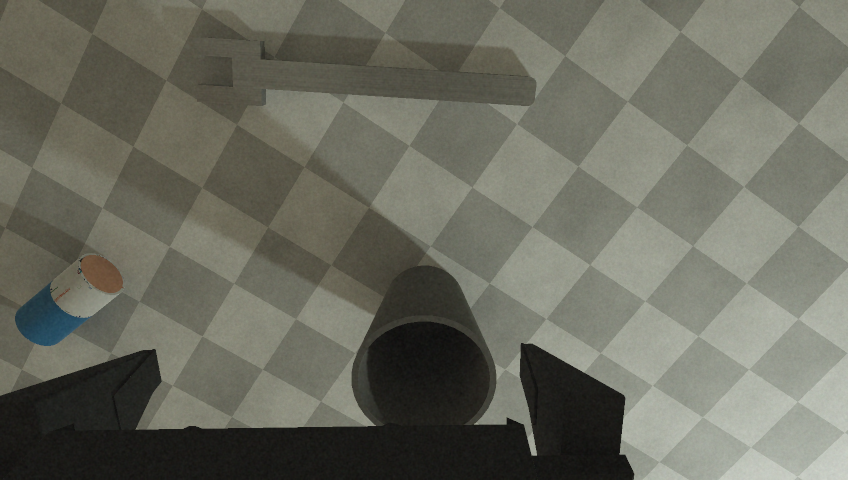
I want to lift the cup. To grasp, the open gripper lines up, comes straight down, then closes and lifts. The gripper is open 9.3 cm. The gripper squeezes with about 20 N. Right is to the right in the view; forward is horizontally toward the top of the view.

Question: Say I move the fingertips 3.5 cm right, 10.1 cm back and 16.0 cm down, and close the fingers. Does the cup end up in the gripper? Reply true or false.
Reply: false

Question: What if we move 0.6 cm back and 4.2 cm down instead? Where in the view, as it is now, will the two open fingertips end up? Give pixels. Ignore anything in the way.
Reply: (217, 315) and (499, 310)

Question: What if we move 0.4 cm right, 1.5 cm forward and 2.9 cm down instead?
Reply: (208, 269) and (522, 264)
